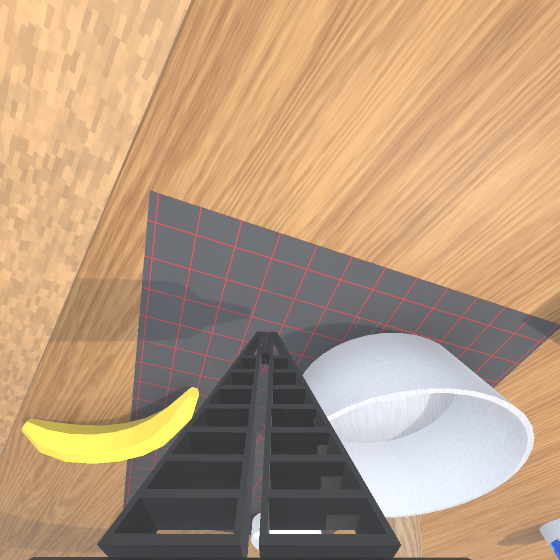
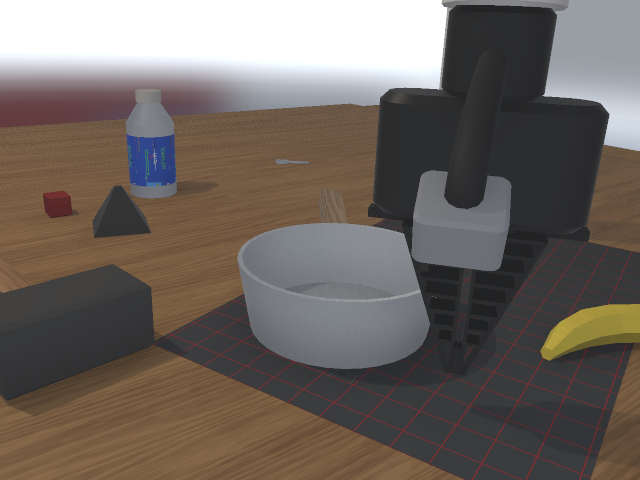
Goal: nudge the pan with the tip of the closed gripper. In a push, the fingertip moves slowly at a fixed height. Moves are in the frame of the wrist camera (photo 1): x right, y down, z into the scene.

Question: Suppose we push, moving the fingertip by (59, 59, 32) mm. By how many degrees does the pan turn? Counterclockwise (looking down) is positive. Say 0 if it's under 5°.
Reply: 0

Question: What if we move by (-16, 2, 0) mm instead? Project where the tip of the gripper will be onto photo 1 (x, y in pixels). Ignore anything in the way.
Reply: (240, 340)

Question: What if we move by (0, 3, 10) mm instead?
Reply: (267, 338)

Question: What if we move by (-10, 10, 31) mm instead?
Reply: (255, 341)
